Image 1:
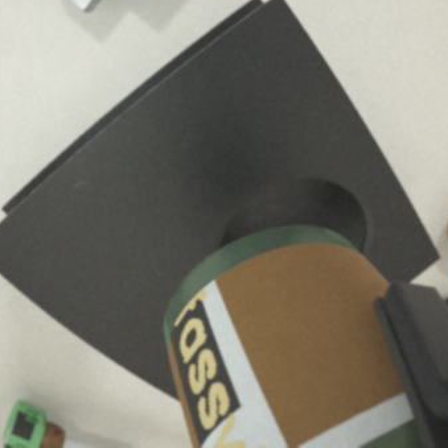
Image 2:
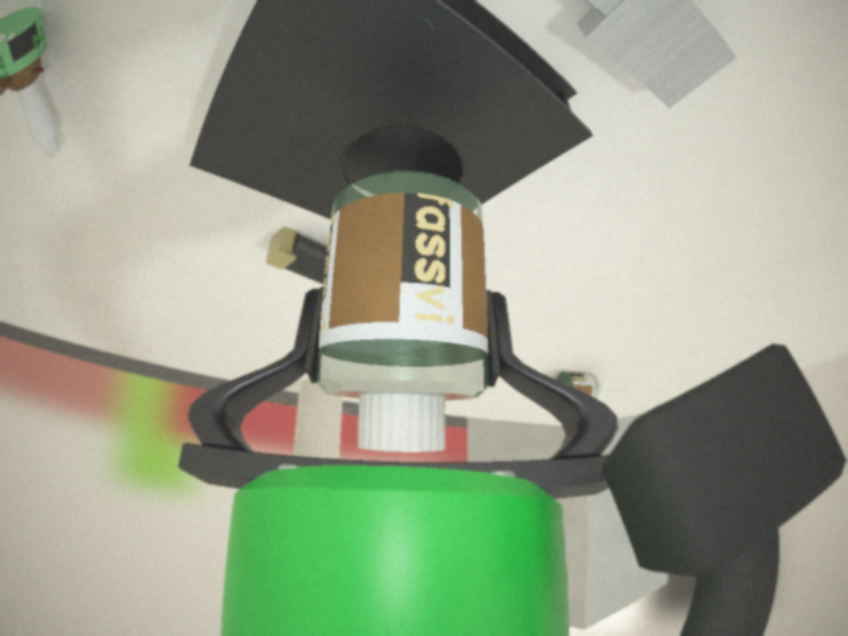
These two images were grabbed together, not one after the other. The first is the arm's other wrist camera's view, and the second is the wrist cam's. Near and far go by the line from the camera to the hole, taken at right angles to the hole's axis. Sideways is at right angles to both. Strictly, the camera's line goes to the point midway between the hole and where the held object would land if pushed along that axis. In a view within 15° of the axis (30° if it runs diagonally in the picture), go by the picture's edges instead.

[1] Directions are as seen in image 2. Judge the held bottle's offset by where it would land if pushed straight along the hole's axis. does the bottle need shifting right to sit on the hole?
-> no
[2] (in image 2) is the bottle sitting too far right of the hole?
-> yes
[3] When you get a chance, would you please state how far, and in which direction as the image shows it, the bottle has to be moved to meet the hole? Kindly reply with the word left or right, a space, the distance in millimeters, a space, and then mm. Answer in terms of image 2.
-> left 2.3 mm
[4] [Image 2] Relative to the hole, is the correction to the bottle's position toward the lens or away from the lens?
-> Away from the lens
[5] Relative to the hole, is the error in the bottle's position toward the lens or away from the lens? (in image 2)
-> Toward the lens
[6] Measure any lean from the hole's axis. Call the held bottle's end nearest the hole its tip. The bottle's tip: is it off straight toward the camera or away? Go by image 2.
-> Toward, by 8.1°.
